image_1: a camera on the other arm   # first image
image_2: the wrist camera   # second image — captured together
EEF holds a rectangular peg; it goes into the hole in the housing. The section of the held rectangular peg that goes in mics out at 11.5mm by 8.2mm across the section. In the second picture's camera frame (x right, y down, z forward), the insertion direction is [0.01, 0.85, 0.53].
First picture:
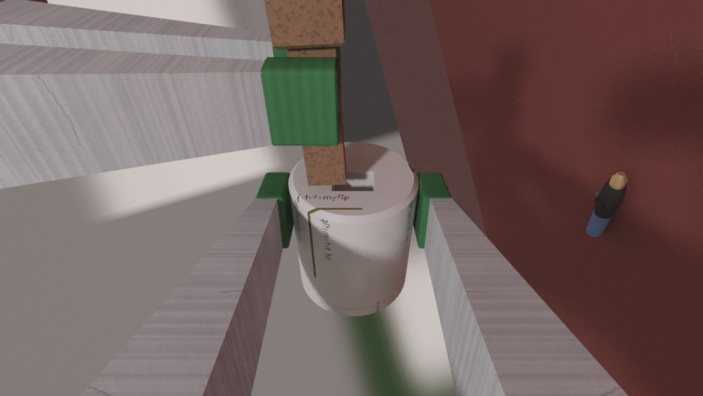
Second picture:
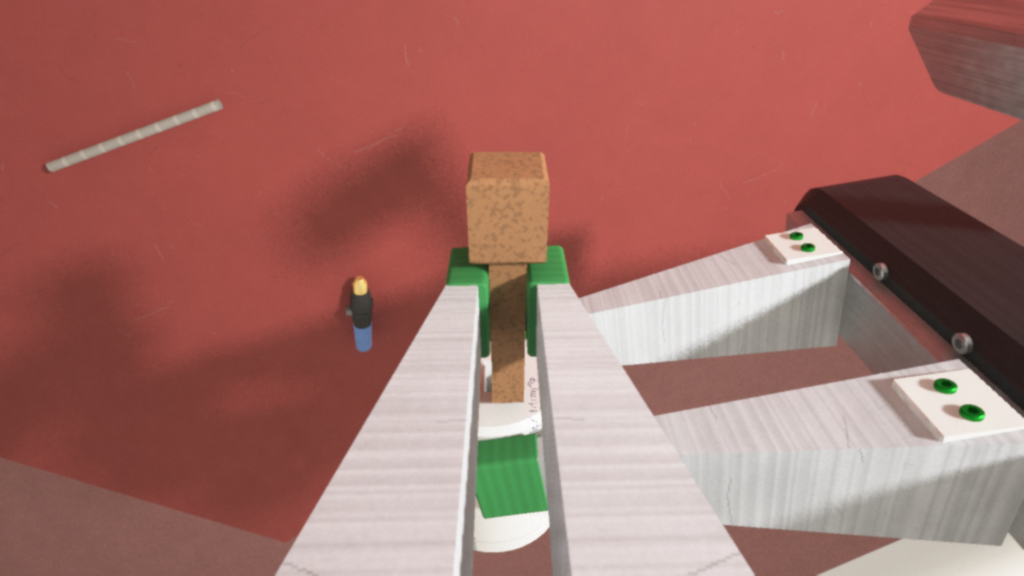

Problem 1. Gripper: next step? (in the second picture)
Tilt the rectangular peg's tail end 3° away from the viewer, pivoting on its tip. Move the rectangular peg 1.5 mm to the left and 8.0 mm away from the viewer. Then push it straight in.

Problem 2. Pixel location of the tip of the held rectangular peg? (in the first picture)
[327, 176]

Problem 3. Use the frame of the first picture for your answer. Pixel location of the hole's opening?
[353, 180]

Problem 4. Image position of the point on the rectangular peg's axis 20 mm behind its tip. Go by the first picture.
[321, 120]

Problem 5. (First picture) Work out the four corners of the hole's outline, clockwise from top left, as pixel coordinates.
[333, 171], [373, 171], [374, 190], [332, 190]

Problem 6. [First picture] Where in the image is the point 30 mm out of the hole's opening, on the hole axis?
[353, 93]

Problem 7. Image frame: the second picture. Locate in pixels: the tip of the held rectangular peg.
[507, 386]

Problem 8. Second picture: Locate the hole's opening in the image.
[502, 375]

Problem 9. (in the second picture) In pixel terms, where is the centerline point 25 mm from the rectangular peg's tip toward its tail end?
[507, 311]

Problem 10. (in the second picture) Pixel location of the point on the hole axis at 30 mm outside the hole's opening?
[499, 284]

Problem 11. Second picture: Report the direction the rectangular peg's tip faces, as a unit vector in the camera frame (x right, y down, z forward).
[0.00, 0.83, 0.56]

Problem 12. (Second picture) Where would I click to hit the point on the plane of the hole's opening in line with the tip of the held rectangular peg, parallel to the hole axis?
[508, 394]

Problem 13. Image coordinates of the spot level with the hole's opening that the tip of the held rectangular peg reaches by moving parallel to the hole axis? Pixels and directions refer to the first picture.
[328, 183]

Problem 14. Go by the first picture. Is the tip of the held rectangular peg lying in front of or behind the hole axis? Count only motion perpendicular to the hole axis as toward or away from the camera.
in front
